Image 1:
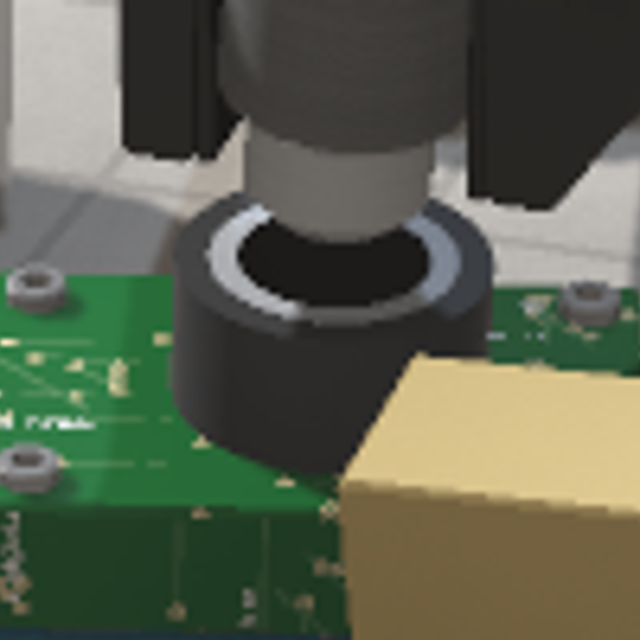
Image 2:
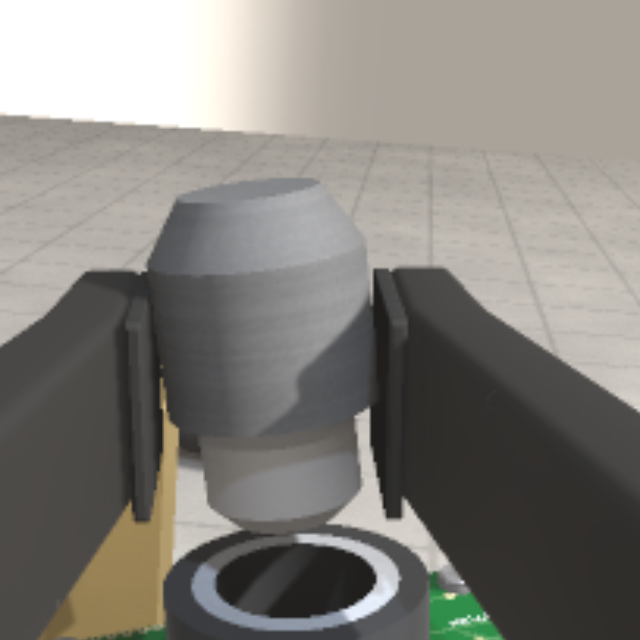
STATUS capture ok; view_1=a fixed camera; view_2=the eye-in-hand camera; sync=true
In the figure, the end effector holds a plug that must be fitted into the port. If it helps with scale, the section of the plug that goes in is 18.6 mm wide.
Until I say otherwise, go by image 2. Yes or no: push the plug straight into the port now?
No. Swing the plug's back end 4° right and 3° towards the camera, pivoting on its tip. Move the plug 1 mm right and 3 mm towards the camera. Then slide it straight in.
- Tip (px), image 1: [334, 205]
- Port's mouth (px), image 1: [334, 258]
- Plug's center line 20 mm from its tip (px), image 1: [351, 28]
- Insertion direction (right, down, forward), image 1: [-0.03, 0.76, 0.65]
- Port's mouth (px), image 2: [295, 579]
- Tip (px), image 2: [287, 511]
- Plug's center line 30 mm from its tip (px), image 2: [257, 269]
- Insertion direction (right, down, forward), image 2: [0.05, 0.95, 0.30]
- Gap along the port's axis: 8 mm
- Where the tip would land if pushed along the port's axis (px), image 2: [289, 568]
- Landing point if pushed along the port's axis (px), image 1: [331, 273]

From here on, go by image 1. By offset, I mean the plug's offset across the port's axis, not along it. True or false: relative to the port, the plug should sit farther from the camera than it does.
True

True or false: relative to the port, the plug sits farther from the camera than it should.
False
